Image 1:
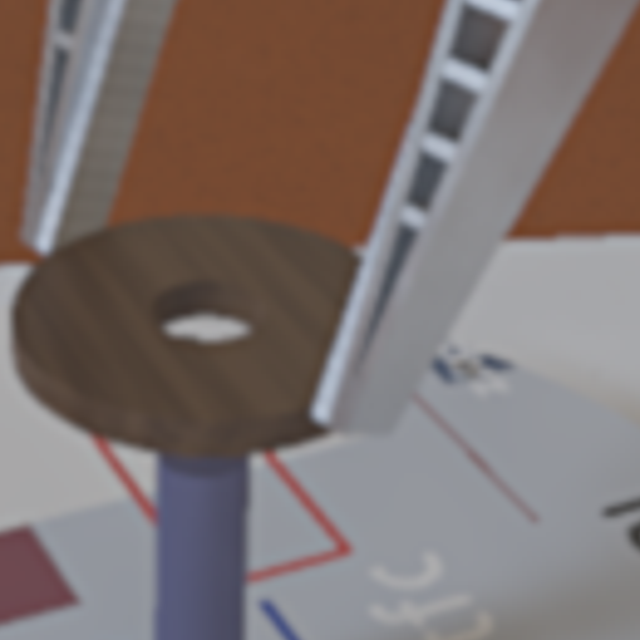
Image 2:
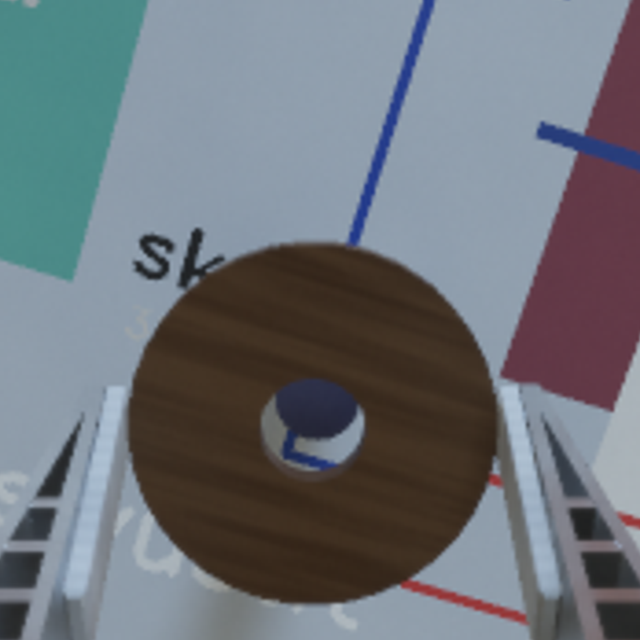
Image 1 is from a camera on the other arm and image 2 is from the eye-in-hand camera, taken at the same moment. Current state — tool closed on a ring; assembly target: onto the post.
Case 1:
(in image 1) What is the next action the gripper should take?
Shift the ring 0.7 mm further from the camera. Then guide it straight on.
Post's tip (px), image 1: (203, 449)
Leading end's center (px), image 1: (206, 347)
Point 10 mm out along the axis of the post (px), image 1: (204, 376)
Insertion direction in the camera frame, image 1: [-0.01, 0.86, 0.51]
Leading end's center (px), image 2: (312, 421)
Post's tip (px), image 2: (317, 399)
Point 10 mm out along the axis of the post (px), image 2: (318, 416)
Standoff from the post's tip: 14.3 mm
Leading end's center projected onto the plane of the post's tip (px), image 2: (312, 396)
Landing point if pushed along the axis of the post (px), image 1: (204, 452)
